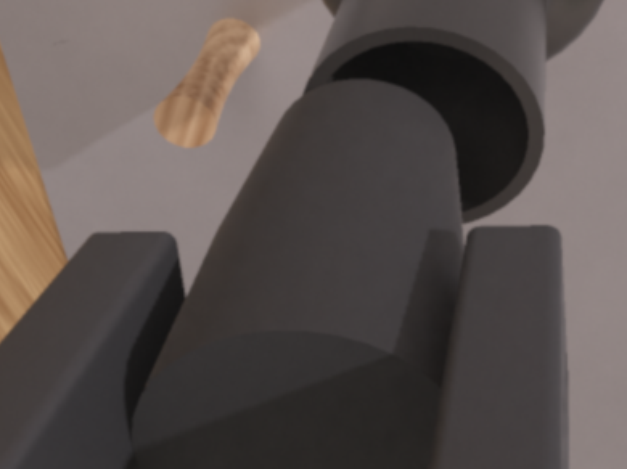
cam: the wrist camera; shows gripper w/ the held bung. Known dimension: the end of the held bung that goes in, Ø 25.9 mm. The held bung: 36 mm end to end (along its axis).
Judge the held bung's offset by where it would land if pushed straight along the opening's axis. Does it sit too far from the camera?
Yes.
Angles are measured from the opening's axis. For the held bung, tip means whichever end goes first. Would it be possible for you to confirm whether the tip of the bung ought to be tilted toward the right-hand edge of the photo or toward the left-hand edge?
It ought to be tilted toward the right-hand edge.
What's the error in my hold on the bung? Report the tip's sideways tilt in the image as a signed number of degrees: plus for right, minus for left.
-3°
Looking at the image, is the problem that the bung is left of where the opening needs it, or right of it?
It's left of it.
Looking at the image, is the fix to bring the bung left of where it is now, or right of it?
The fix is to bring it right.
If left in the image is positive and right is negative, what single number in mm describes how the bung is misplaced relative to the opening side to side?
+6.0 mm
